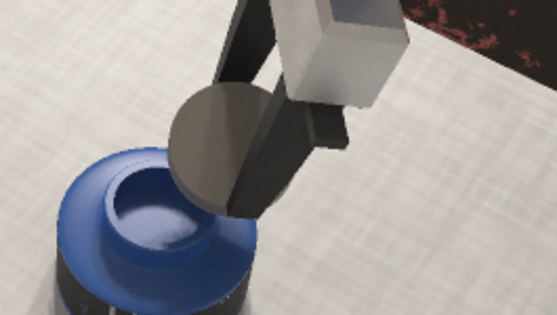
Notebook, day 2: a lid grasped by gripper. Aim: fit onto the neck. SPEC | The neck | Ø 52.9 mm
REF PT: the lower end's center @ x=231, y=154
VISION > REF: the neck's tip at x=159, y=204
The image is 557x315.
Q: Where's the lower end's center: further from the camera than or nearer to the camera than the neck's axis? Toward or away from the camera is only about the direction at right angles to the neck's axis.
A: further

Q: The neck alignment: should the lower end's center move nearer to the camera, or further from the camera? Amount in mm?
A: 18.1 mm nearer

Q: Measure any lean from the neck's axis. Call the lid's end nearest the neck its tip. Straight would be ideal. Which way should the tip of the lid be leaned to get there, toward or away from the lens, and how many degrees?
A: Toward the lens, 21°

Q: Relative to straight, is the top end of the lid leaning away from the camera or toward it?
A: It leans 21 degrees toward the camera.

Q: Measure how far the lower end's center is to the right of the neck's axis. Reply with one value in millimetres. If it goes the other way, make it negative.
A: 29.5
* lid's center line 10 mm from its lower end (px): x=233, y=148
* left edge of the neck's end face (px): x=106, y=195
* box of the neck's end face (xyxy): [105, 160, 213, 249]
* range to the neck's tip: 67.2 cm
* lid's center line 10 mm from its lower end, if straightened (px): x=234, y=141
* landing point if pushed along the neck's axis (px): x=226, y=183
